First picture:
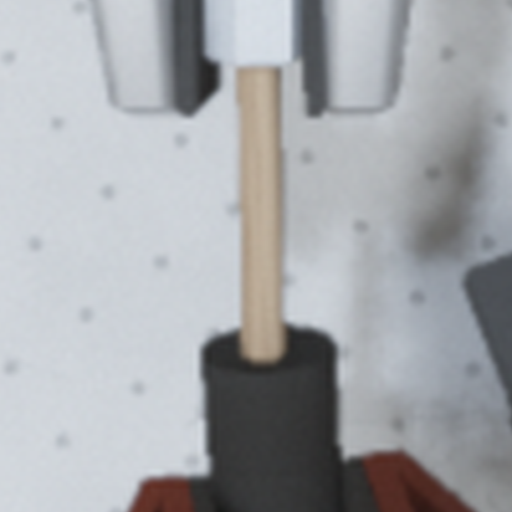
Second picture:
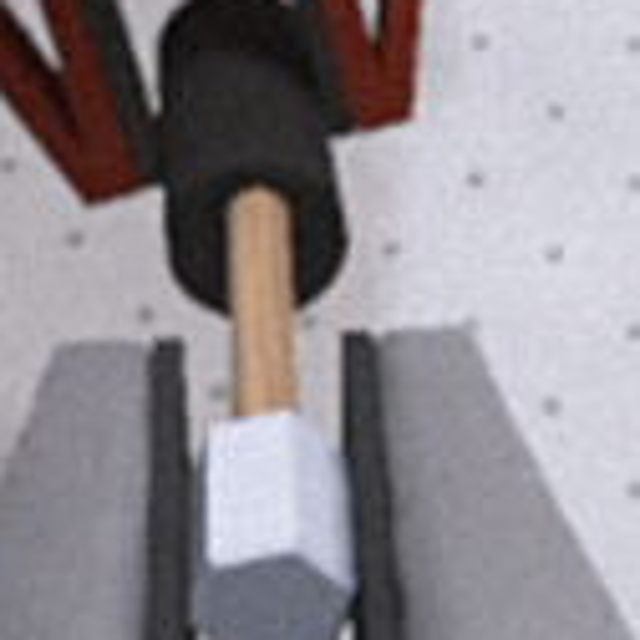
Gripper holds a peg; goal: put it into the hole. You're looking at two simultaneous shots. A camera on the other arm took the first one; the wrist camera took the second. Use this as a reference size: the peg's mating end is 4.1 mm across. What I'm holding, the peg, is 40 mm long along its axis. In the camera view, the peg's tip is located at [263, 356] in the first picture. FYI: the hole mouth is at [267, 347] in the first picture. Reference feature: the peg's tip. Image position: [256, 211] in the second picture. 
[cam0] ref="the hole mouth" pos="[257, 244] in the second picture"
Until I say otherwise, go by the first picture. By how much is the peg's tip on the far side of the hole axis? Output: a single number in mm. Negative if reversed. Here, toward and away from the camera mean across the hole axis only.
-2.9
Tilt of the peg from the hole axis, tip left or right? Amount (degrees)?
left, 2.6°
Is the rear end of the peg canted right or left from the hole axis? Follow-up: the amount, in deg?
right, 2.6°
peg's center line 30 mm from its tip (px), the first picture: [257, 40]
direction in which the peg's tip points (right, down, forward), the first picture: [0.05, 0.99, 0.16]
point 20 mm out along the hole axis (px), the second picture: [277, 414]
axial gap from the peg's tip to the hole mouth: 0.2 mm
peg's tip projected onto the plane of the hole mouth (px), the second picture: [256, 209]
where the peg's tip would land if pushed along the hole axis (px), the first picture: [264, 358]
